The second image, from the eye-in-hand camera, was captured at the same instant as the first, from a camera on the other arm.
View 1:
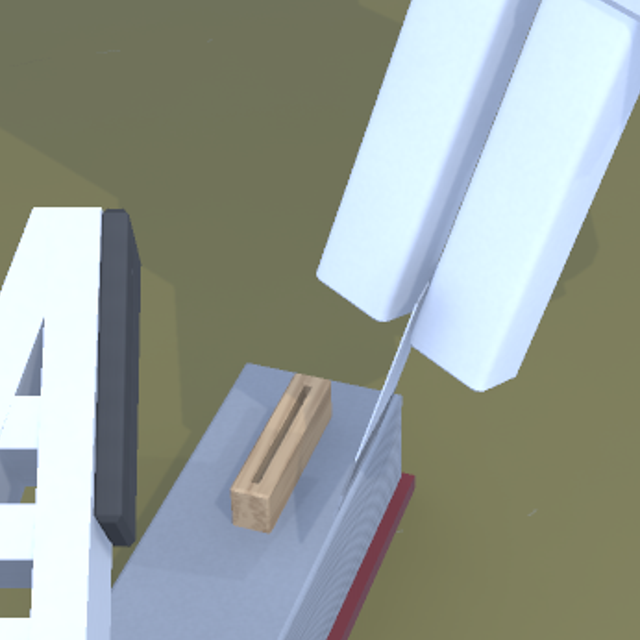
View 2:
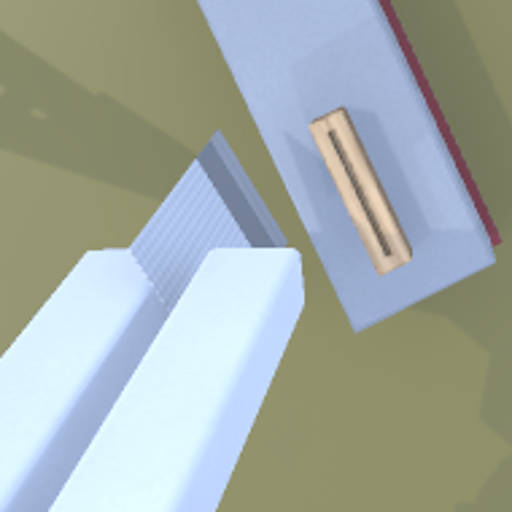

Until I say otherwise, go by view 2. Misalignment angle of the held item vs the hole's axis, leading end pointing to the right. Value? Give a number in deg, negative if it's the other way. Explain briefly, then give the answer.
Leading end at x=253, y=186
10 mm back along its center line: x=233, y=219
If it were straight, that would be at x=243, y=199
The difference has a component of 10.2 px to the left
At about 7.0 px/mm, that's 10.2 / 7.0 = 1.5 mm
Its tail end leans asin(1.5 / 10) = 9° that way, so its leading end points to the right
Final answer: 9
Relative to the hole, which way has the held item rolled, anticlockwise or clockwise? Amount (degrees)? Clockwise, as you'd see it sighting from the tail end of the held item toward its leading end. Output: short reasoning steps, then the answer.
Across its leading end, its midline runs from x=219, y=132 to x=285, y=239
Matched to the hole, that would run from x=221, y=131 to x=283, y=240
So it's rolled about 2° anticlockwise
Final answer: anticlockwise, 2 degrees
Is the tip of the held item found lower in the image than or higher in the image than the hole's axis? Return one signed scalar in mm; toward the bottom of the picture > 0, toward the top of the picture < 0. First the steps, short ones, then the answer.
Leading end at x=253, y=186, hole at x=360, y=194
Gap along the axis ≈ 2.6 mm
Pushed straight in, it lands at x=255, y=183
Its miss has a component of 13.1 px toward the top of the picture
Scale that way ≈ 6.28 px/mm
Offset = 13.1 / 6.28 = 2.1 mm
Final answer: -2.1
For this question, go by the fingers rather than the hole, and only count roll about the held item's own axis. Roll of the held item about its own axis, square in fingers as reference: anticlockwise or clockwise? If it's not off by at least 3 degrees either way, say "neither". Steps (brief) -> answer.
Across its leading end, its midline runs from x=219, y=132 to x=285, y=239
Square in the fingers, that would run from x=246, y=126 to x=259, y=245
So it's rolled about 24° anticlockwise
Final answer: anticlockwise
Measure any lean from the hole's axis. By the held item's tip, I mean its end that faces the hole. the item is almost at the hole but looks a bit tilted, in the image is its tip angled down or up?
its tip is angled up.
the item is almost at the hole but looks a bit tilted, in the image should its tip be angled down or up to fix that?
its tip should be angled down.
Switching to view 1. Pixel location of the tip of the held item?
x=354, y=478
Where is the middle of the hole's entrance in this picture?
x=282, y=431
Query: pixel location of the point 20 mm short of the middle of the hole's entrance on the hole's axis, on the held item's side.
x=276, y=322
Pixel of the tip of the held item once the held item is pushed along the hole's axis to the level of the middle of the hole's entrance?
x=354, y=491
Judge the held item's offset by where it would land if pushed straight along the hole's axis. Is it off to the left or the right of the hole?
right
